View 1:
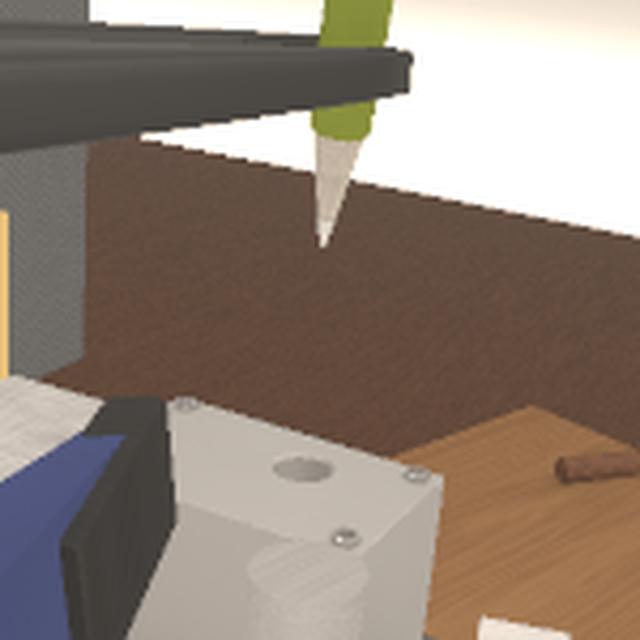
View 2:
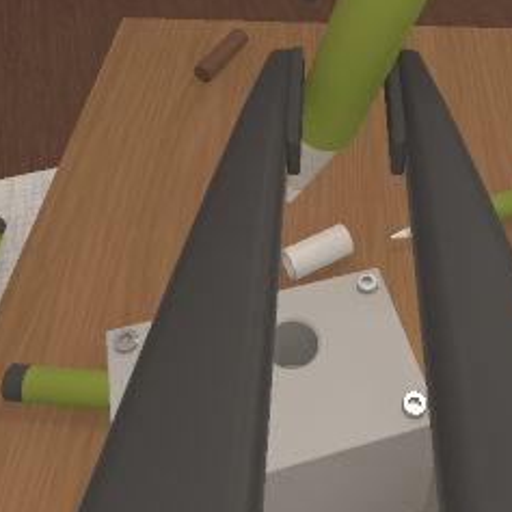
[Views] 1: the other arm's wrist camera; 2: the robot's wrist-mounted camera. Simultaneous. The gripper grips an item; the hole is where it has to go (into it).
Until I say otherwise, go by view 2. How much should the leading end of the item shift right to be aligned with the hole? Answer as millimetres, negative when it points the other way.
0
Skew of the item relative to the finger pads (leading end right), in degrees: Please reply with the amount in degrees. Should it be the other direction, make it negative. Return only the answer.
-16
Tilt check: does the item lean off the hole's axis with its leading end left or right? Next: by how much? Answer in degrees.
left, 14 degrees
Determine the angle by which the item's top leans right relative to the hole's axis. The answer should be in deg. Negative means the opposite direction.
14
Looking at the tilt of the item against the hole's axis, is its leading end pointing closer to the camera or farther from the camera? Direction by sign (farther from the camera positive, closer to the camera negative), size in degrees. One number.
12
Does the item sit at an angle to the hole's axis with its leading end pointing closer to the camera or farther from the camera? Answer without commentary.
farther
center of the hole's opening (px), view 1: (302,467)
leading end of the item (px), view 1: (322,245)
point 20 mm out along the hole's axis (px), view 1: (309,394)
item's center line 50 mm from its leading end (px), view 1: (351,47)
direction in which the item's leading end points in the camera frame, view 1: [-0.18, 0.78, 0.60]
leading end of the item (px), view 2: (289,199)
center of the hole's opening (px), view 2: (292,342)
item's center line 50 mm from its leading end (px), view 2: (350,67)
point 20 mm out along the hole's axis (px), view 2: (291,298)
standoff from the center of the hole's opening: 59 mm
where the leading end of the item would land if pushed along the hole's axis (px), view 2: (292,342)
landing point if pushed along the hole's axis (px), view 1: (302,467)
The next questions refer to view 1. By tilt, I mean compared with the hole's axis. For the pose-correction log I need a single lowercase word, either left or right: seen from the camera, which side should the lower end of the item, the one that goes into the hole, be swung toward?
right
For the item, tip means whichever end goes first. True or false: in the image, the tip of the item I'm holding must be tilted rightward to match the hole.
True
